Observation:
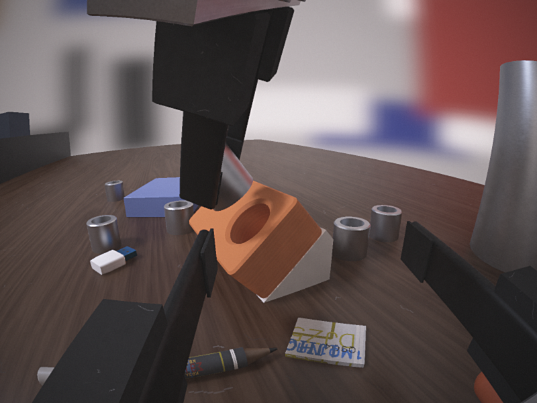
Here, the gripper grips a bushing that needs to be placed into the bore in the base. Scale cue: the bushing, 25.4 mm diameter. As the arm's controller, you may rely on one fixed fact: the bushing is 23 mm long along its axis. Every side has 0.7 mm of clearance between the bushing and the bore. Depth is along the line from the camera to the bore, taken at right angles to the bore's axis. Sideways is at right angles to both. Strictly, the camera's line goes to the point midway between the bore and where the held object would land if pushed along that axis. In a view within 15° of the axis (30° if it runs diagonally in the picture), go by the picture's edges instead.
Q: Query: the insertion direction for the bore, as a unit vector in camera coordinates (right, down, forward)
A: [0.58, 0.64, 0.50]

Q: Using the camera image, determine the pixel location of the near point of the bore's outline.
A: x=256, y=230

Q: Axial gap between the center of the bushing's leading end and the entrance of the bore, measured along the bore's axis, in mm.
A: 17 mm

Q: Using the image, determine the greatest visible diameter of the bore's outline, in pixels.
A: 50 px

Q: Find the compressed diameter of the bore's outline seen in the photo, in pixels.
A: 26 px

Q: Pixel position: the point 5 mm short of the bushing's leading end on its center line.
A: x=226, y=185

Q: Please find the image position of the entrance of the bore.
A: x=247, y=220

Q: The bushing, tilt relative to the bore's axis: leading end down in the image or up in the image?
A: Down

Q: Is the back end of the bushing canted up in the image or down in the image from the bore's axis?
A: Up

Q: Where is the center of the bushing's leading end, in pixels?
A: x=232, y=192

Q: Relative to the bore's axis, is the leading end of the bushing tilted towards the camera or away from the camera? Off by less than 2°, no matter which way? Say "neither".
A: Towards

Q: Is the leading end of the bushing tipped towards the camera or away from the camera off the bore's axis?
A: Towards

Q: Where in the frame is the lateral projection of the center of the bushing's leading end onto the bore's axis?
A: x=225, y=199
